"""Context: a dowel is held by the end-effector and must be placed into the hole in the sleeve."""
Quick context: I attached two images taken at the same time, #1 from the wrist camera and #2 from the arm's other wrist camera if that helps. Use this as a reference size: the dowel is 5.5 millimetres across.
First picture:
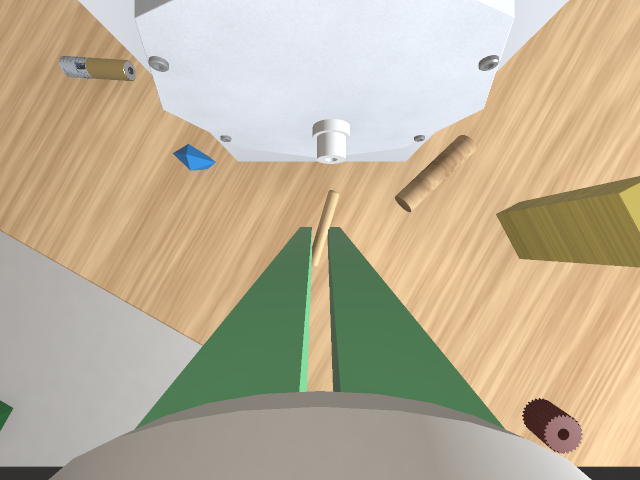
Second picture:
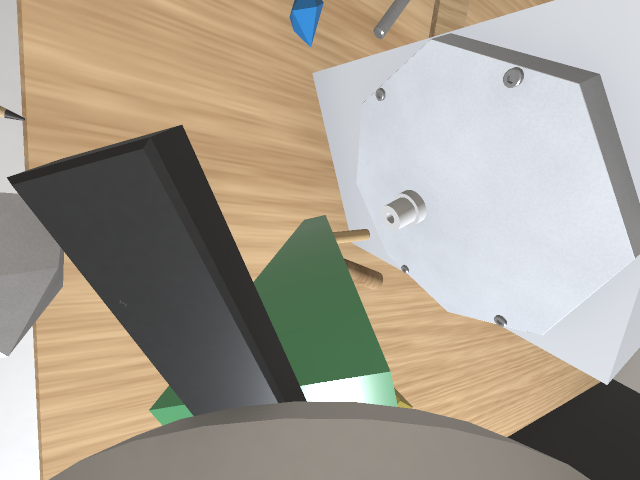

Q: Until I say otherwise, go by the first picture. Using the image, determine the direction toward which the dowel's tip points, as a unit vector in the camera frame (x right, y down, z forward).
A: [0.28, -0.94, -0.18]

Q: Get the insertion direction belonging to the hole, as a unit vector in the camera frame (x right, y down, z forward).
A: [0.00, -1.00, 0.02]

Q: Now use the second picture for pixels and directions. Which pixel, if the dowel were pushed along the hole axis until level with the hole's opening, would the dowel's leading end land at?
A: [391, 221]

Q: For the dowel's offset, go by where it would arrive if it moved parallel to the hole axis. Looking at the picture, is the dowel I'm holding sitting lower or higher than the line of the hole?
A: lower

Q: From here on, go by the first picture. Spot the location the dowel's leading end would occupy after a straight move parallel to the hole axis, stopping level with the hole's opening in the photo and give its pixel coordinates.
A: [334, 159]

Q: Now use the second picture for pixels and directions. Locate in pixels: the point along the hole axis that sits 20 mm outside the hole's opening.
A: [358, 235]

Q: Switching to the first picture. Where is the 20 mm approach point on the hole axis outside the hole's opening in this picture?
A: [331, 201]

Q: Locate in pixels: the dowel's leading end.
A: [334, 190]

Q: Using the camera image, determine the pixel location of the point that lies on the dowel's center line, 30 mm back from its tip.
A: [316, 250]

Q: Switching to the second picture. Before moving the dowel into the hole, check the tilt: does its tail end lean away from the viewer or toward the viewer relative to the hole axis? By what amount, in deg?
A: 0°

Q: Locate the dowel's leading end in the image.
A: [368, 234]

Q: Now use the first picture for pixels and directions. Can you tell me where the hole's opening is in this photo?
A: [331, 159]

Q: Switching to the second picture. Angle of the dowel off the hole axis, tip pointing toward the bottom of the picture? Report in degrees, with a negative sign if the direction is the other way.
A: 20

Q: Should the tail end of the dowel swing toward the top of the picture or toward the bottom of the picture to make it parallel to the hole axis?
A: Down

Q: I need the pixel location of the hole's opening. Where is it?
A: [390, 218]
